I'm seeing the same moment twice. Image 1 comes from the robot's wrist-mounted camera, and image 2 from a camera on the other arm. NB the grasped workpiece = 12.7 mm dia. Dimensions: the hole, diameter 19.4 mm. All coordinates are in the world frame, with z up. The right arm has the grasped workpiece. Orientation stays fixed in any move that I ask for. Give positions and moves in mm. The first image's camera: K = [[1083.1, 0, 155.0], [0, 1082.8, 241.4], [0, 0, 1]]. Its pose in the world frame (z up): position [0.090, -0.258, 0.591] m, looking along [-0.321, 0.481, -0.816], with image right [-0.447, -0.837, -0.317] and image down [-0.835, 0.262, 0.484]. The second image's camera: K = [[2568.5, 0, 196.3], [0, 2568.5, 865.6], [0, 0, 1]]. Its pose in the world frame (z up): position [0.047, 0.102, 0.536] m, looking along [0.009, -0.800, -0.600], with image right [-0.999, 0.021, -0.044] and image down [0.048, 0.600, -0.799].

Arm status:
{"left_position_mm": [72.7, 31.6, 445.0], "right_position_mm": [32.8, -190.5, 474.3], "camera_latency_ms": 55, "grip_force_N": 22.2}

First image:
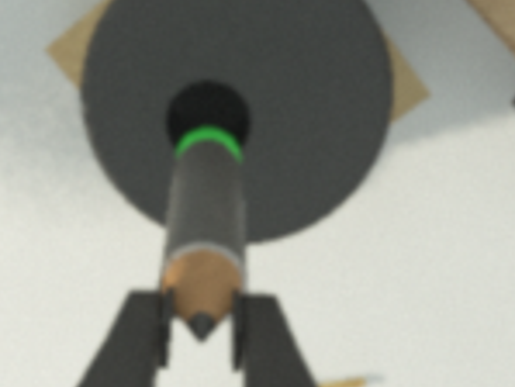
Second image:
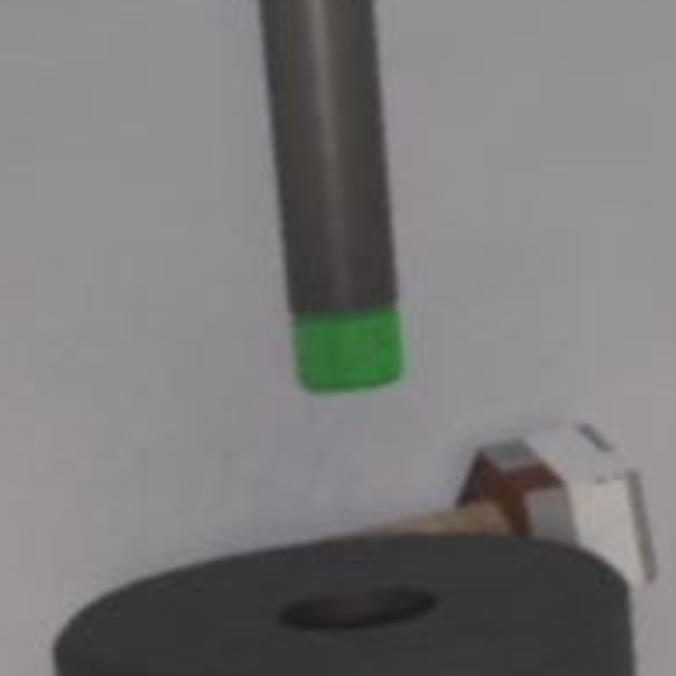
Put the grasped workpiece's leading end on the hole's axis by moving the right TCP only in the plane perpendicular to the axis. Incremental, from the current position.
[1.9, 0.0, -0.1]

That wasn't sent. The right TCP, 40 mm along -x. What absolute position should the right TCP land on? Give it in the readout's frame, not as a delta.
[-7.2, -190.5, 474.3]
